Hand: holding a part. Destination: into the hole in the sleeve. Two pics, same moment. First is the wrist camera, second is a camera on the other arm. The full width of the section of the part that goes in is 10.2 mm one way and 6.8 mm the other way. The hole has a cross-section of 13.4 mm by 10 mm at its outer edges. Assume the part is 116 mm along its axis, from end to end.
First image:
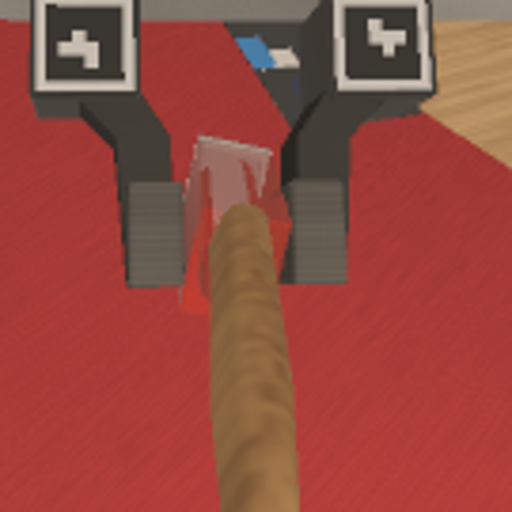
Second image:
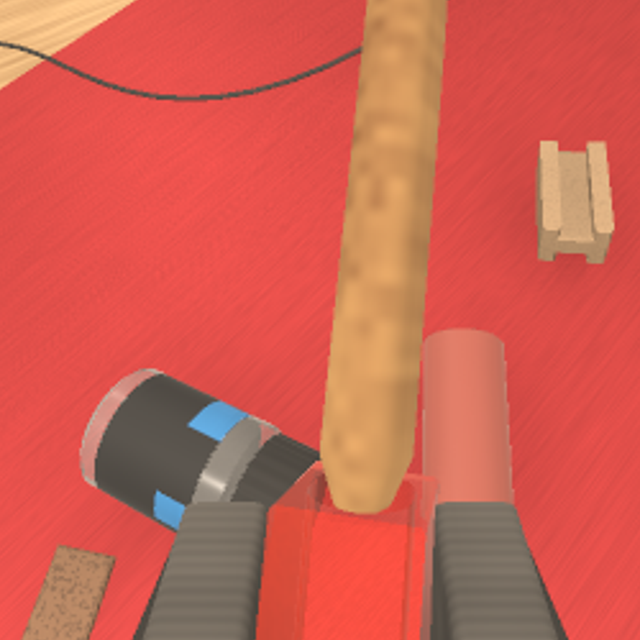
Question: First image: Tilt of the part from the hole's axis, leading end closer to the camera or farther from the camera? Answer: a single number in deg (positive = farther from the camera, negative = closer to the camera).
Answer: -2
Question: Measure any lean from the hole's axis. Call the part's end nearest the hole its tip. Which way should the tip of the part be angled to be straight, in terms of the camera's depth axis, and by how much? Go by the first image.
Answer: Away from the camera, 2°
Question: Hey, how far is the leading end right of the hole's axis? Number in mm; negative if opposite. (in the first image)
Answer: 1.3
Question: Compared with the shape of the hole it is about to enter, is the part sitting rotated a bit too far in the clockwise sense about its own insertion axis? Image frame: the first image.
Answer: Yes
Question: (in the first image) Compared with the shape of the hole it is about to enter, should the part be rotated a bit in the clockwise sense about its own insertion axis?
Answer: No
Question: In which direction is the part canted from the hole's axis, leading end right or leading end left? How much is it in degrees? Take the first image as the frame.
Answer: right, 1°
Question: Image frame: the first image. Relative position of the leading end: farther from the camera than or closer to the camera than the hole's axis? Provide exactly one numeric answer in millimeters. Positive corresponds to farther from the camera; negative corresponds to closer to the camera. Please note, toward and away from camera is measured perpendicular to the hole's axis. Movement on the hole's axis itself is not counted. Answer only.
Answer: -7.2
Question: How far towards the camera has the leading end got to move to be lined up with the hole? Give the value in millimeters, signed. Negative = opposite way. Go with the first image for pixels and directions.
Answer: -7.2
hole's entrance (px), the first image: (234, 269)
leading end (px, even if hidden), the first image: (237, 224)
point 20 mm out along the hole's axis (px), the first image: (241, 331)
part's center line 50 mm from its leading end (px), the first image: (254, 429)
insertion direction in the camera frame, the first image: [0.01, -0.21, 0.98]
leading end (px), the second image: (362, 503)
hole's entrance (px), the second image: (362, 489)
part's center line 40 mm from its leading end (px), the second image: (402, 65)
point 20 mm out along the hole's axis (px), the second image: (379, 278)
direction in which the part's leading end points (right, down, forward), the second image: [-0.10, 0.97, -0.23]
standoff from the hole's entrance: 0.9 mm
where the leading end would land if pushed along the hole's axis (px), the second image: (361, 514)
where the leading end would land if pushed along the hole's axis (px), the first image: (237, 222)
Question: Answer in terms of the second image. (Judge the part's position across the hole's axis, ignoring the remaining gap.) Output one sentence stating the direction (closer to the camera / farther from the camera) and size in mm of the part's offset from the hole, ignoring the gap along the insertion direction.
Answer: The part is 7.3 mm closer to the camera.
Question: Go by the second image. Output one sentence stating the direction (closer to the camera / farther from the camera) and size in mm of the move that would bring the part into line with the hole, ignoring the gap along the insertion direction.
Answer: Move it 7.3 mm farther from the camera.
